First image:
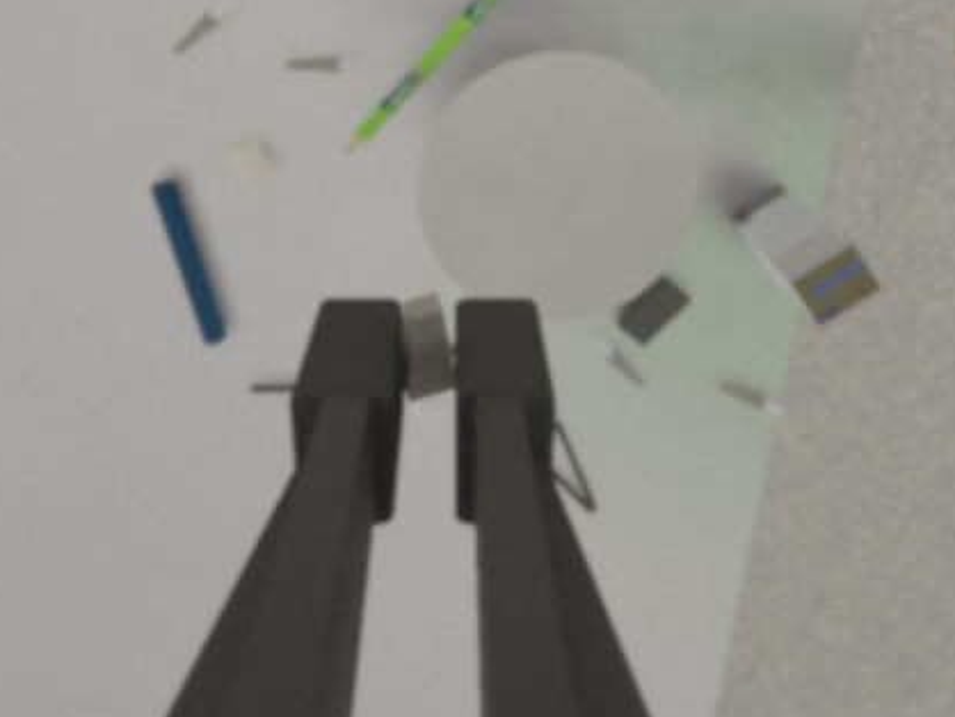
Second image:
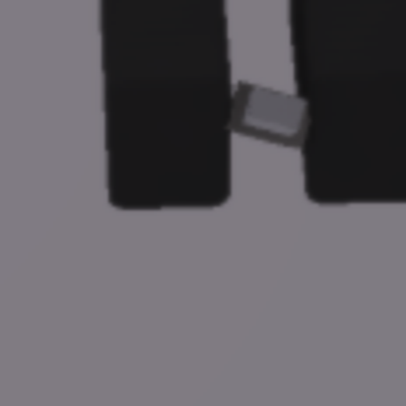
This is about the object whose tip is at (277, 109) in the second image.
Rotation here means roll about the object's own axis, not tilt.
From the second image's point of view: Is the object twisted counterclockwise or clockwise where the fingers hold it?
Clockwise
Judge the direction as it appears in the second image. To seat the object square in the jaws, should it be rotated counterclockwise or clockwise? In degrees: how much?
18 degrees counterclockwise
